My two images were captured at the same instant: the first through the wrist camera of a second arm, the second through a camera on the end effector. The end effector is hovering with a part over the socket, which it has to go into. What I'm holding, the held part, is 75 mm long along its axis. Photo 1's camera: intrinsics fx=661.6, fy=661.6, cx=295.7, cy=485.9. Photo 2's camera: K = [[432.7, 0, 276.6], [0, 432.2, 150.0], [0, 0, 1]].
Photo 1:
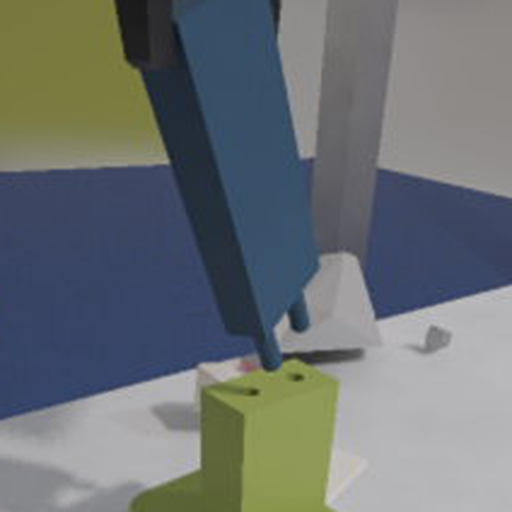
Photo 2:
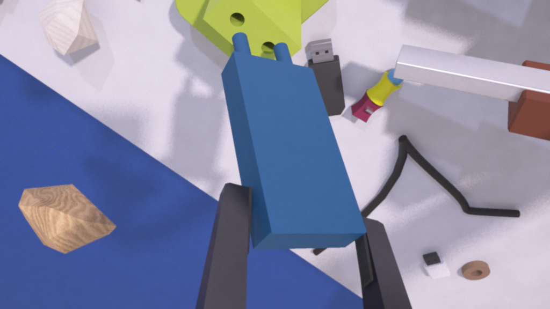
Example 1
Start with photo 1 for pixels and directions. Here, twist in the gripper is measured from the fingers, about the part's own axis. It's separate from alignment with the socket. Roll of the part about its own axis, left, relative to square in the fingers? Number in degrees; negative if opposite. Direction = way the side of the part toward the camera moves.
5
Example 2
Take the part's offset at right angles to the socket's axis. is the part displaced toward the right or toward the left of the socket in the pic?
toward the right
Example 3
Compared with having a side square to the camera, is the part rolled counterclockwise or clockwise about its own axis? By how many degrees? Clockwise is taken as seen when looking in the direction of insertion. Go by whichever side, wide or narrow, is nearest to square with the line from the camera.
clockwise, 35°
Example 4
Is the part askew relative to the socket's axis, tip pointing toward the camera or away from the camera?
away
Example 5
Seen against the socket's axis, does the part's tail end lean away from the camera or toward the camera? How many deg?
toward, 14°
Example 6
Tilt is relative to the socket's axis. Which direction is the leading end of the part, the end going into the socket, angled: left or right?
right
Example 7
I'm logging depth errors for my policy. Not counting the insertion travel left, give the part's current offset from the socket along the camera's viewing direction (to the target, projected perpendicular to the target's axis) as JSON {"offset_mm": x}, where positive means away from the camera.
{"offset_mm": -3.6}
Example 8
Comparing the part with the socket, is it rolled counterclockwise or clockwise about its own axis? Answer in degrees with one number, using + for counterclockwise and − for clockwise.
19
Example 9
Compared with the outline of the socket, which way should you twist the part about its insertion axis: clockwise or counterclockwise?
Twist it clockwise.
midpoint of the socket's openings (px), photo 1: x=272, y=384
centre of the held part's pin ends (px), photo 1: x=287, y=347
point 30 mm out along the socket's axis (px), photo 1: x=278, y=272
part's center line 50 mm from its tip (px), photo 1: x=235, y=145
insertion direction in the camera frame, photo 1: [-0.07, 0.83, 0.55]
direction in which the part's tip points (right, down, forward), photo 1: [0.20, 0.66, 0.72]
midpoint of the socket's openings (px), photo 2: x=253, y=34
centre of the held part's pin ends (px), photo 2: x=260, y=42
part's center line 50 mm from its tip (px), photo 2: x=291, y=160
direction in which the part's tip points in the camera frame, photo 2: [-0.20, -0.83, 0.52]
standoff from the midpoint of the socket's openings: 12.3 mm
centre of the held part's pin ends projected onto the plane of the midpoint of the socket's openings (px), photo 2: x=262, y=25
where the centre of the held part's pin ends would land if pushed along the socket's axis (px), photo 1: x=284, y=390
